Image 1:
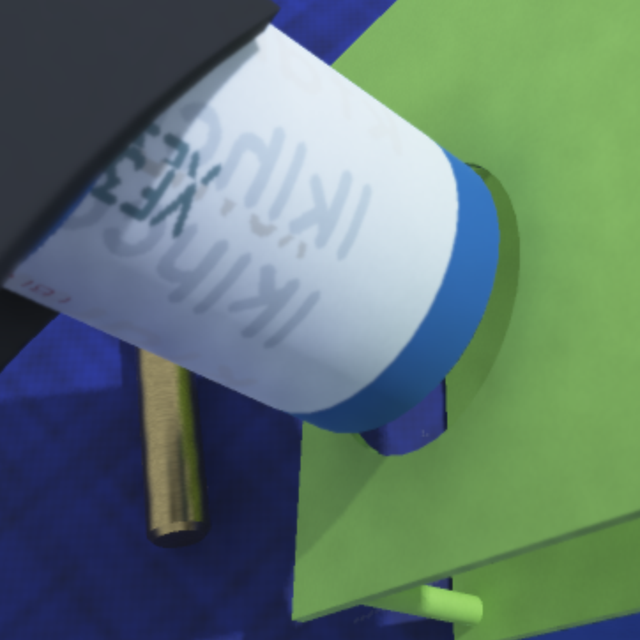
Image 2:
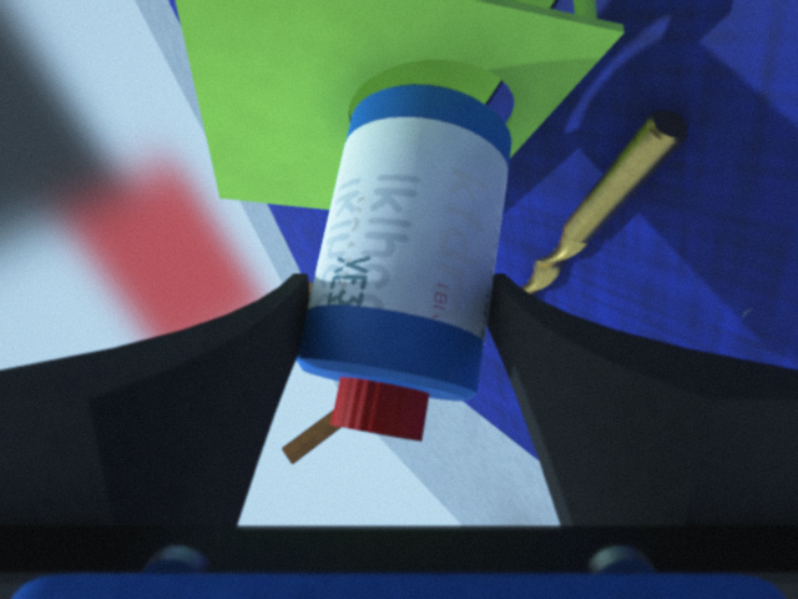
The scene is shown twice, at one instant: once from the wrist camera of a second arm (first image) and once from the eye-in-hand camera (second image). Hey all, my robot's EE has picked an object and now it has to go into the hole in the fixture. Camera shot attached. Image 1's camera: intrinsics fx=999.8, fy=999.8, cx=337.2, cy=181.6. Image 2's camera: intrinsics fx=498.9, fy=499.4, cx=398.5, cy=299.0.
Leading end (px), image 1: (390, 293)
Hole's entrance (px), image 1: (416, 303)
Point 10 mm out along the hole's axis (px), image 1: (366, 284)
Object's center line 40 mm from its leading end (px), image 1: (192, 179)
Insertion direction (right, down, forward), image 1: [0.83, 0.35, 0.44]
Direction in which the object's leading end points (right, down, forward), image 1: [0.72, 0.46, 0.53]
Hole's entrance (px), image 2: (431, 117)
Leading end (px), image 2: (431, 133)
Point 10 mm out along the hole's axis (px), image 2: (431, 147)
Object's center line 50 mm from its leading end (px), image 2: (401, 294)
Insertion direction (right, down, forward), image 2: [0.00, -0.97, 0.24]
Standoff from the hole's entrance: 5.2 mm
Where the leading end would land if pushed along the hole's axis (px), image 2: (431, 117)
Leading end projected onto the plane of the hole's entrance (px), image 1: (416, 302)
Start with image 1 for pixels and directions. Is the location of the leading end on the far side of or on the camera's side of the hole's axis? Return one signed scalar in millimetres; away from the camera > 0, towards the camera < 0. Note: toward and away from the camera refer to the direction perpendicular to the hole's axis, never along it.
0.1
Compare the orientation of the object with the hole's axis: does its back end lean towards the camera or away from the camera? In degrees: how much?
Towards, 7 degrees
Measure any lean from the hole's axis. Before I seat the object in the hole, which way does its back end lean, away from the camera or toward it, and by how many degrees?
Toward the camera, by 7 degrees.
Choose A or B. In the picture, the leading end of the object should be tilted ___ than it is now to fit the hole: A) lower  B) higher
B
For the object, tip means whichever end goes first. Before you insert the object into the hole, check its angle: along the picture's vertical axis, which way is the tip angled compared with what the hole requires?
Down
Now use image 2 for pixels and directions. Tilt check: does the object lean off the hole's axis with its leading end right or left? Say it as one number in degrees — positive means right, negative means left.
10
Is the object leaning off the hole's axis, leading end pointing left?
No
